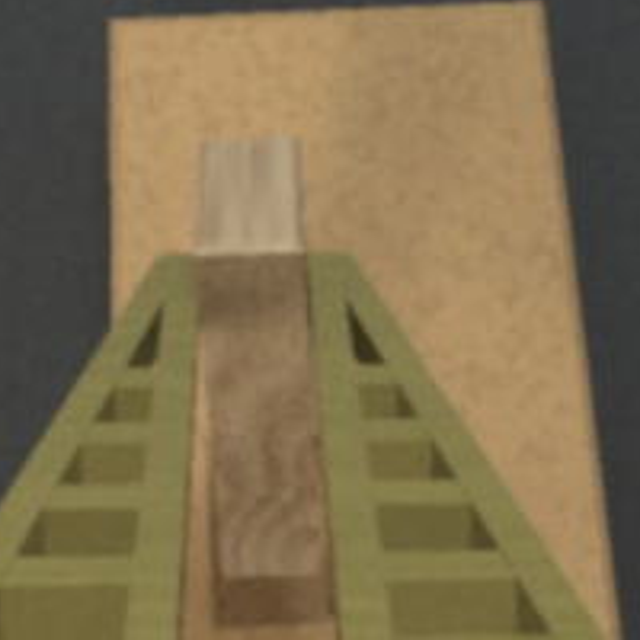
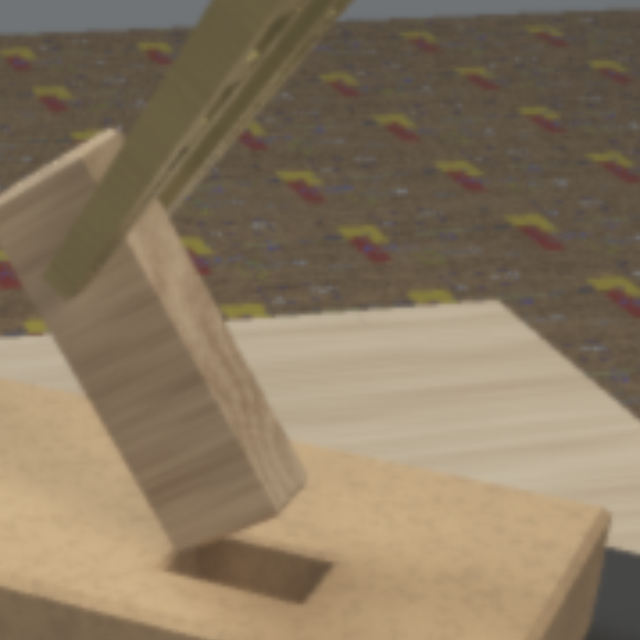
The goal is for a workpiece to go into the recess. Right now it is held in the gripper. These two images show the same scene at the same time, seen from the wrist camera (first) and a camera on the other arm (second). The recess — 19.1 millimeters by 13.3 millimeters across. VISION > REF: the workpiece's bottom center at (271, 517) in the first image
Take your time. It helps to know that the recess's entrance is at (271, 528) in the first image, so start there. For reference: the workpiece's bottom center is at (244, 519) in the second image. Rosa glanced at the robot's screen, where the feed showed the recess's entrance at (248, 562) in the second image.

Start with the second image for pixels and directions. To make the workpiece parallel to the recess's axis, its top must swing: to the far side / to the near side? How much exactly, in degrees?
near side, 12°

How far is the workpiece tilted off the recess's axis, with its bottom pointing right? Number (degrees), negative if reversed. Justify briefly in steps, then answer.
Bottom at (244, 519)
30 mm back along its center line: (128, 312)
If it were straight, that would be at (262, 293)
The difference has a component of 133.8 px left
At about 8.22 px/mm, that's 133.8 / 8.22 = 16.3 mm
Its top leans asin(16.3 / 30) = 33° that way, so its bottom points right
=> 33

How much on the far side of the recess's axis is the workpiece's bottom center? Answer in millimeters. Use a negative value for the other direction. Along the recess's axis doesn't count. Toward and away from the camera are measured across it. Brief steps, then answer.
Bottom at (244, 519), recess at (248, 562)
Gap along the axis ≈ 5.9 mm
Pushed straight in, it lands at (241, 560)
Its miss has a component of 1.2 px to the far side
Scale that way ≈ 3.61 px/mm
Offset = 1.2 / 3.61 = 0.3 mm
=> 0.3

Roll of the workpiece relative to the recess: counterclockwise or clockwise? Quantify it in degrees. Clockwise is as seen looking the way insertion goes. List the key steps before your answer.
Across its bottom, its midline runs from (200, 537) to (290, 501)
Matched to the recess, that would run from (200, 538) to (291, 500)
So it's rolled about 2° clockwise
=> clockwise, 2°

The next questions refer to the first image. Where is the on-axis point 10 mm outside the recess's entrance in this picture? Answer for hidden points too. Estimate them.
(272, 524)

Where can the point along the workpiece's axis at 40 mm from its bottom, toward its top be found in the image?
(254, 261)

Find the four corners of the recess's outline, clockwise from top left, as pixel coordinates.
(212, 445), (323, 440), (333, 615), (217, 621)

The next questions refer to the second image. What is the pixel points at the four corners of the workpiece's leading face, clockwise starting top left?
(214, 522), (303, 486), (277, 516), (186, 552)

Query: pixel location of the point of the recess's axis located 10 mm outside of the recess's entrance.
(254, 492)

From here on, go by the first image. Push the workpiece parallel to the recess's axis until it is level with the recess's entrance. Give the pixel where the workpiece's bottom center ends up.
(271, 519)
